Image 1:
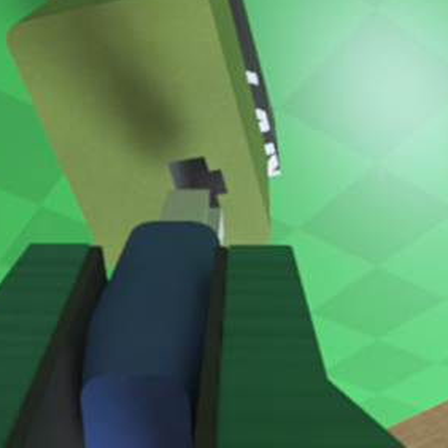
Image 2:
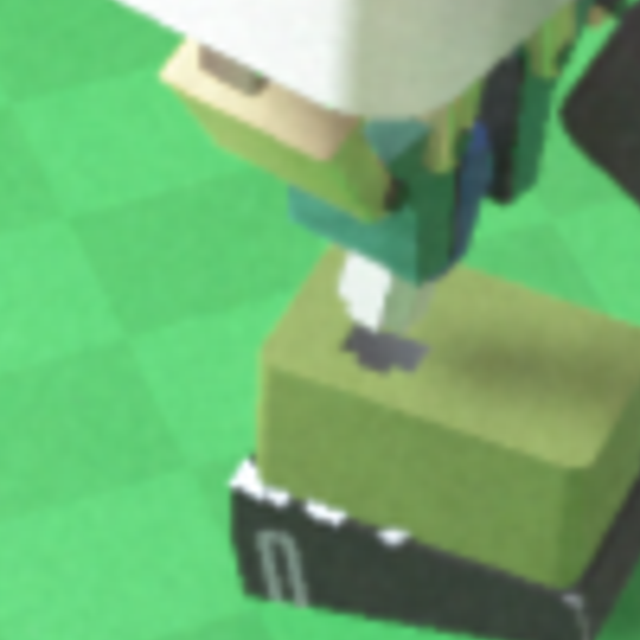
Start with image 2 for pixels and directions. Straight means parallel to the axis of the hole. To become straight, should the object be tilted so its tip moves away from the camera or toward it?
It should be tilted so its tip moves toward the camera.

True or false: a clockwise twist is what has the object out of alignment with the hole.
True

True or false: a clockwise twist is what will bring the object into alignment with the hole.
False

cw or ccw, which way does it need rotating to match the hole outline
ccw

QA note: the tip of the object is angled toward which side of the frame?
Left

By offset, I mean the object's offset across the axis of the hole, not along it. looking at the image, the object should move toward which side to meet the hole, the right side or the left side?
the right side
